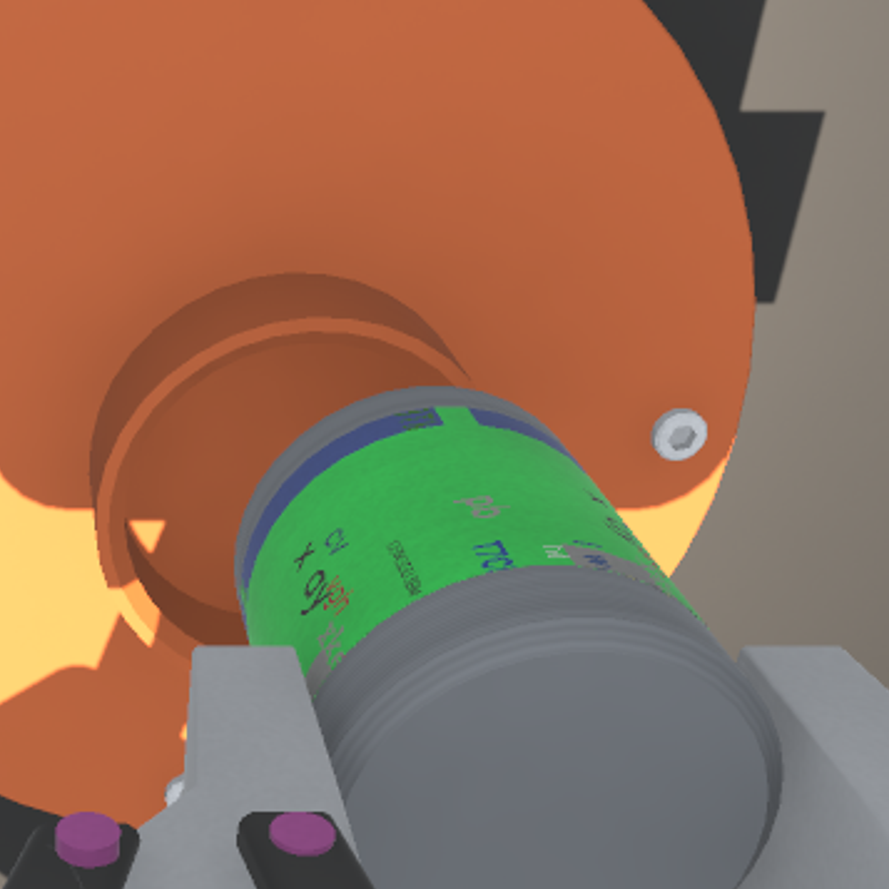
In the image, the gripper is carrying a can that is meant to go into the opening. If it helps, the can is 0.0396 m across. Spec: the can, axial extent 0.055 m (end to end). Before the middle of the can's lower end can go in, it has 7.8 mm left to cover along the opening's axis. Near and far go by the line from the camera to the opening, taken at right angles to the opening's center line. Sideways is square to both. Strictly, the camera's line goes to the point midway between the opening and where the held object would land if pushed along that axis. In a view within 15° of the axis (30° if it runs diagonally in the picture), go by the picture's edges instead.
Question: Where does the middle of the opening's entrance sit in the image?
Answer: x=301, y=519
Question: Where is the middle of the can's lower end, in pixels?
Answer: x=405, y=545
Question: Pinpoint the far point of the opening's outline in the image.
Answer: x=362, y=654
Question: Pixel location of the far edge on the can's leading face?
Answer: x=455, y=665
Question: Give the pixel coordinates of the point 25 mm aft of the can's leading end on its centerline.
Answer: x=460, y=656
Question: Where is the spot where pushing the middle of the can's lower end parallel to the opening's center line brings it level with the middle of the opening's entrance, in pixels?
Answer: x=391, y=516
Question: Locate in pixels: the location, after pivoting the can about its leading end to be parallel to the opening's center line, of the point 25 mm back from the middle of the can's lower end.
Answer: x=460, y=656
